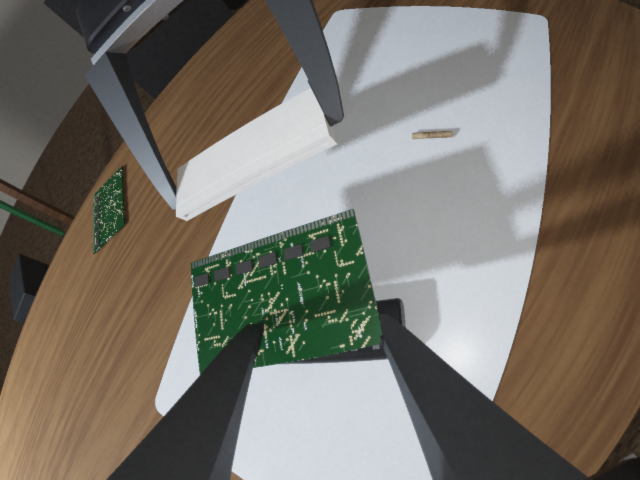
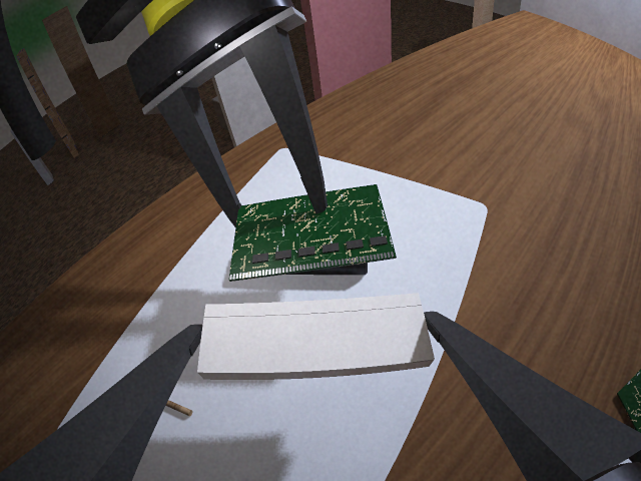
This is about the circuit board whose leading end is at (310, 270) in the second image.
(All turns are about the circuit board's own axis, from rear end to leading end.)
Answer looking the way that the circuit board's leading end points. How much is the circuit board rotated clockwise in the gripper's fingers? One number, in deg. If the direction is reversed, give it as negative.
-20.3
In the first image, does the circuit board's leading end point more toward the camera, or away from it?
away
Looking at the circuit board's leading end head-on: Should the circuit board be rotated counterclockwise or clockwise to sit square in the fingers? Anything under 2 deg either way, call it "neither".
counterclockwise
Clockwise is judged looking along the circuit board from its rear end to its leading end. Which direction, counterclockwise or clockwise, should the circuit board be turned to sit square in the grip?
clockwise
